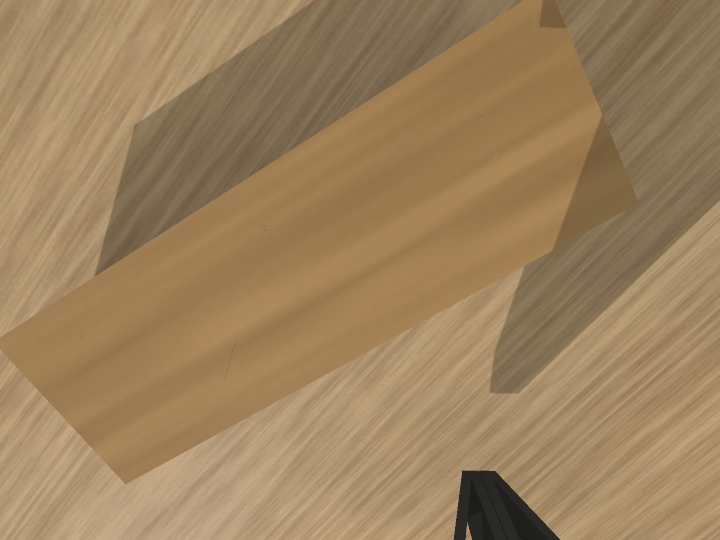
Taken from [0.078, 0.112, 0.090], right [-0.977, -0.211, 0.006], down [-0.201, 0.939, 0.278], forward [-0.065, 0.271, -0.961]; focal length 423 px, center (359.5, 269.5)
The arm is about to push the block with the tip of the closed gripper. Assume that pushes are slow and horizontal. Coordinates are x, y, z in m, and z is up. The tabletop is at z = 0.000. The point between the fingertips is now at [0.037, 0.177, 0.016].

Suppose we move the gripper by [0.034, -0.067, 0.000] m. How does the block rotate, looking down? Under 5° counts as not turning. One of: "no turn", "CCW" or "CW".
CCW
